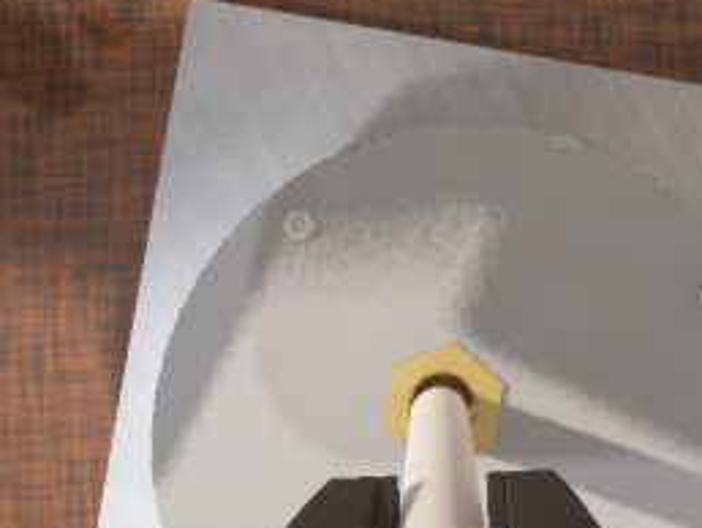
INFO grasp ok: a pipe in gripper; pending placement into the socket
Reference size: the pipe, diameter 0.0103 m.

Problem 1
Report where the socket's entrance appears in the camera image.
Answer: (443, 406)
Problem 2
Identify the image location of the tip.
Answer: (439, 415)
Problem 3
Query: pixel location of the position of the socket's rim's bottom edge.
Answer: (443, 437)
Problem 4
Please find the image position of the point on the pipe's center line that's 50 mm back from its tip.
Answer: (440, 500)
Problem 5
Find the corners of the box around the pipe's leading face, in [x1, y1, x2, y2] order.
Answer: [411, 387, 467, 444]
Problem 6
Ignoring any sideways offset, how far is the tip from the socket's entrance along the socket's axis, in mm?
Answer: Can't tell exactly when looking along the axis: roughly 0 to 14 mm. A side view would help.
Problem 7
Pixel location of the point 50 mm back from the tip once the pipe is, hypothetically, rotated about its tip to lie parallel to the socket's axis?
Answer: (426, 503)
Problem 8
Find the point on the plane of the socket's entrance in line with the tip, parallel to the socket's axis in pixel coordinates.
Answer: (440, 410)
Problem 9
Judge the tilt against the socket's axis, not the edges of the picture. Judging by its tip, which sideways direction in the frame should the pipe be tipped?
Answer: Right
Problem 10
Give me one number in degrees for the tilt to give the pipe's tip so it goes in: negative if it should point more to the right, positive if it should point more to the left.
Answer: -2.2°
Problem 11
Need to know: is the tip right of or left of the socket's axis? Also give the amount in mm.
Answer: Left, 0.5 mm
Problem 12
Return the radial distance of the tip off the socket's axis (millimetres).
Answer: 0.9 mm
